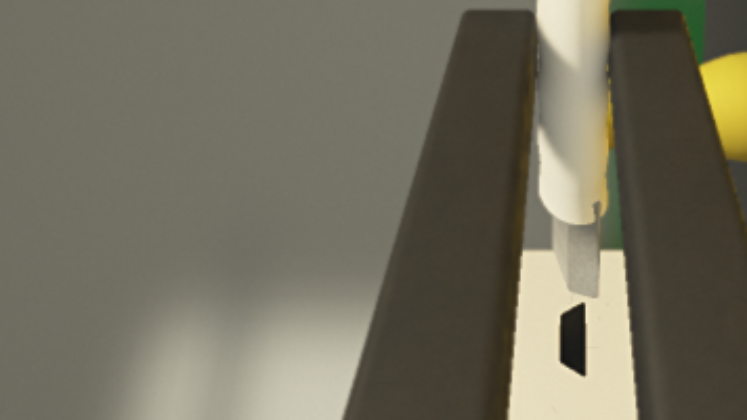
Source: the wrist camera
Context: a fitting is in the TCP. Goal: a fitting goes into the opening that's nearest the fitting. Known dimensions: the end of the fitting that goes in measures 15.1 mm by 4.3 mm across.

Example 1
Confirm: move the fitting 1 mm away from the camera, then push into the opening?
Not yet. Roll the fitting 16° clockwise, as seen from its tail end. Then make that move, and guide it straight in.
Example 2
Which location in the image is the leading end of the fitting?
[572, 267]
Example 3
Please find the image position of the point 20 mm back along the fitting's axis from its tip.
[572, 164]
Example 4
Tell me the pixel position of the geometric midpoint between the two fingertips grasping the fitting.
[572, 39]
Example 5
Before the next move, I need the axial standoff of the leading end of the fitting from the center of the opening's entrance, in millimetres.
16
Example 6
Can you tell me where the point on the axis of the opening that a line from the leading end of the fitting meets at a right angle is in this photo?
[572, 262]
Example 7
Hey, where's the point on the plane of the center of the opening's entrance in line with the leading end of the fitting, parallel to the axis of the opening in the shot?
[572, 342]
